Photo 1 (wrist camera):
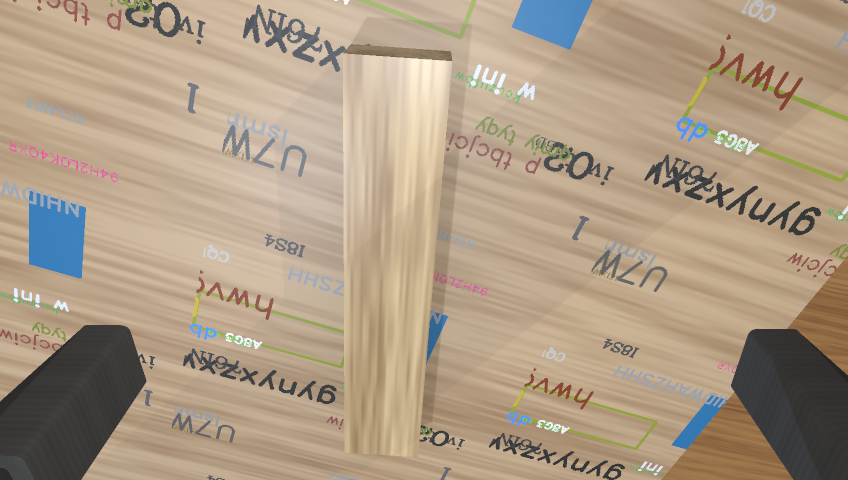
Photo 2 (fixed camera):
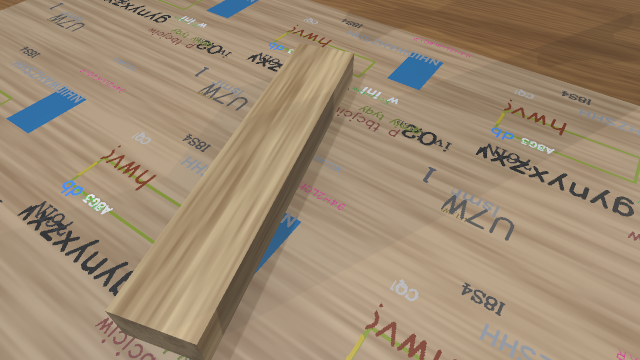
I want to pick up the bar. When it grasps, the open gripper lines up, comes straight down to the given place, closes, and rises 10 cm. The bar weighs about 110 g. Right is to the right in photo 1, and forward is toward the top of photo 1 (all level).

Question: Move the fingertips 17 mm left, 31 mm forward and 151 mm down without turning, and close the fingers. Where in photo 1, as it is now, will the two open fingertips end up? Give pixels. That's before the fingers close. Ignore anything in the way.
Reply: [264, 32] and [521, 30]

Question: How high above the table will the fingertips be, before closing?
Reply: 8 mm

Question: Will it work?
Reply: No

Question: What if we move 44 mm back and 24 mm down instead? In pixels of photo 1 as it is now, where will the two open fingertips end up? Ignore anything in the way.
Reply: [231, 432] and [639, 436]

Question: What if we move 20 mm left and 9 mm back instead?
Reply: [38, 392] and [605, 397]

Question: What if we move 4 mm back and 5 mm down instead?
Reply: [159, 351] and [717, 355]

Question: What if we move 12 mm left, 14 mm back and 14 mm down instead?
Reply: [133, 360] and [623, 363]

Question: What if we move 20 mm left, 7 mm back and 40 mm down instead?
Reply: [144, 266] and [559, 268]
